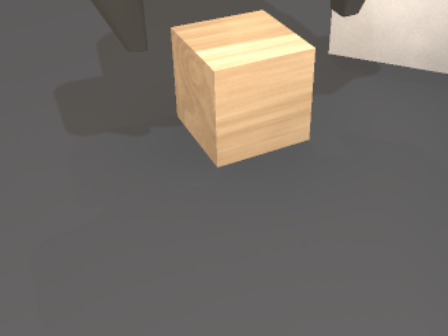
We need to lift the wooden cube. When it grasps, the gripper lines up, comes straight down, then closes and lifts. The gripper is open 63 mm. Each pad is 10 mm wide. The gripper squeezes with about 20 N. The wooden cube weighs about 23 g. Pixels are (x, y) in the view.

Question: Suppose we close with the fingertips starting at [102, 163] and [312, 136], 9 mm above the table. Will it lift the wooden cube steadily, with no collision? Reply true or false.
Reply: false
